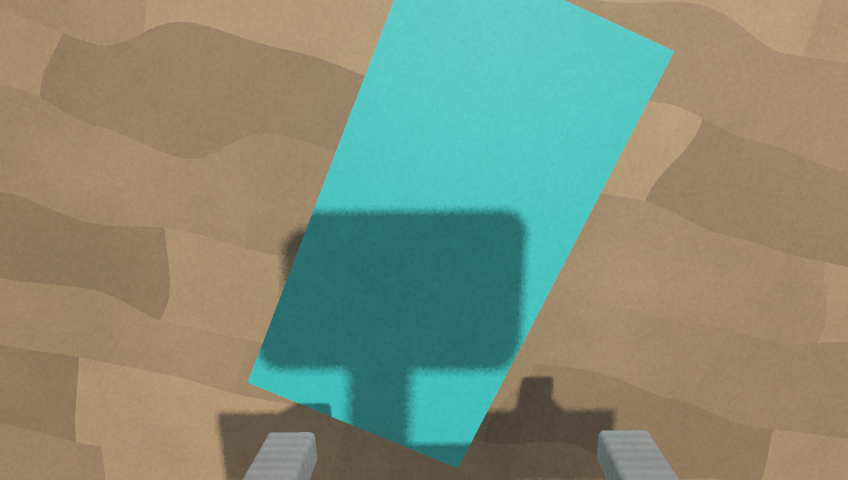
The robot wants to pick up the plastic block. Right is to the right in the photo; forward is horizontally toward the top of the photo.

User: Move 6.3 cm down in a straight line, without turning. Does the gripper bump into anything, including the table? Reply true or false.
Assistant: true
